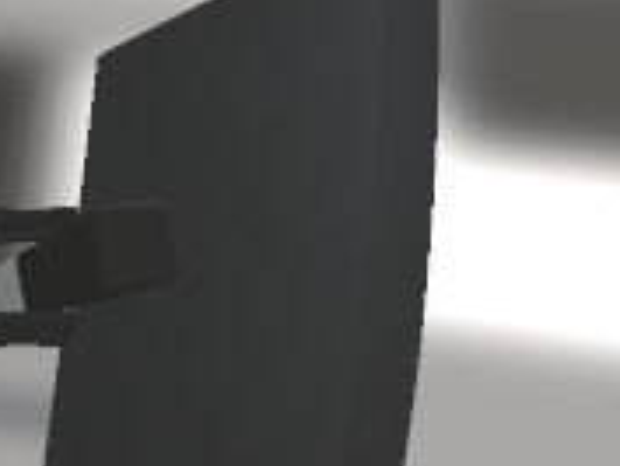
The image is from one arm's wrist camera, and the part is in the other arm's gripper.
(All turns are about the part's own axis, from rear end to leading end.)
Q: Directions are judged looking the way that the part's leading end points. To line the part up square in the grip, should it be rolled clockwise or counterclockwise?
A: counterclockwise
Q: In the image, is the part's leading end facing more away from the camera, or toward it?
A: toward
